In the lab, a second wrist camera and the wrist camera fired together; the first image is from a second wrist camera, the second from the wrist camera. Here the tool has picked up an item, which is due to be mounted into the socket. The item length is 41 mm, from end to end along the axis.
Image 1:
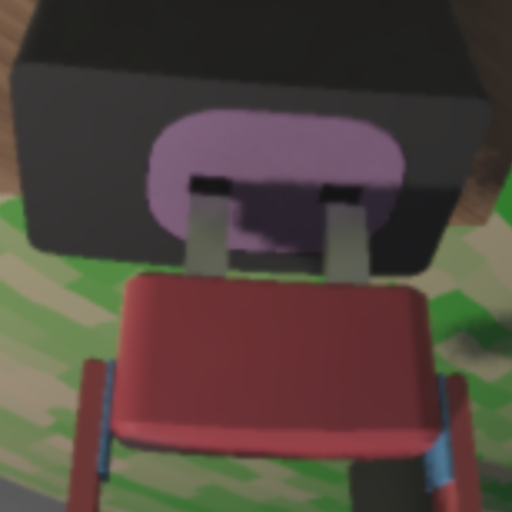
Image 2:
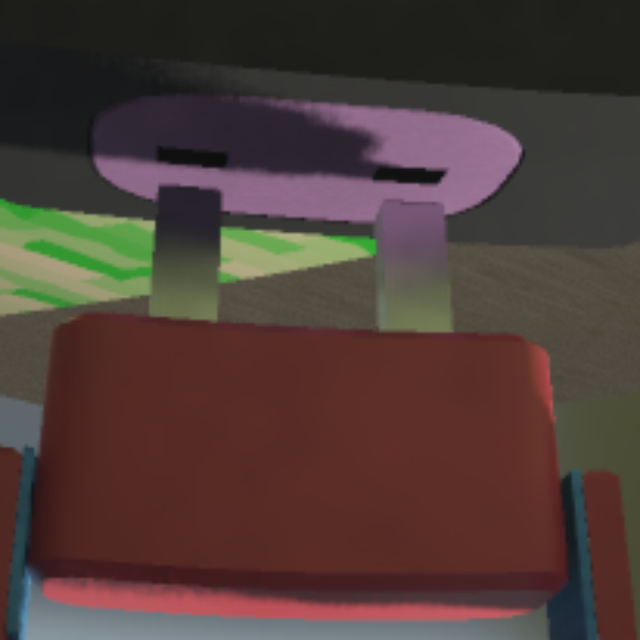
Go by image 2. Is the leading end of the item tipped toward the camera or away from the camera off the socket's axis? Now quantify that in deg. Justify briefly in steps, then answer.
If it were straight, the item would be seen about 72° from end-on
It's seen about 60° from end-on
Its rear end leans 72 - 60 = 12° toward the camera, so its leading end points away from the camera
=> Away, 12 degrees
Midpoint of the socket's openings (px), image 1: (275,190)
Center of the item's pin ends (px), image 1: (276,204)
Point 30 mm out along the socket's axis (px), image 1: (284,342)
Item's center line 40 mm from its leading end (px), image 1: (277,445)
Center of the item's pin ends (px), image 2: (300,202)
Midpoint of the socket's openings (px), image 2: (301,167)
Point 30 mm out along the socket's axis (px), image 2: (289,463)
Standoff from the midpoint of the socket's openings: 3.6 mm
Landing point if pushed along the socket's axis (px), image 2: (301,168)
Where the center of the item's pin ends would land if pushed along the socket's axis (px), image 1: (276,188)
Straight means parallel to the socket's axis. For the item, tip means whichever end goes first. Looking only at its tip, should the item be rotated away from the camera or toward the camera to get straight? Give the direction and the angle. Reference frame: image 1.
Away from the camera, 11°
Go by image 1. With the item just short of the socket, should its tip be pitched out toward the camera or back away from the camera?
Back away from the camera
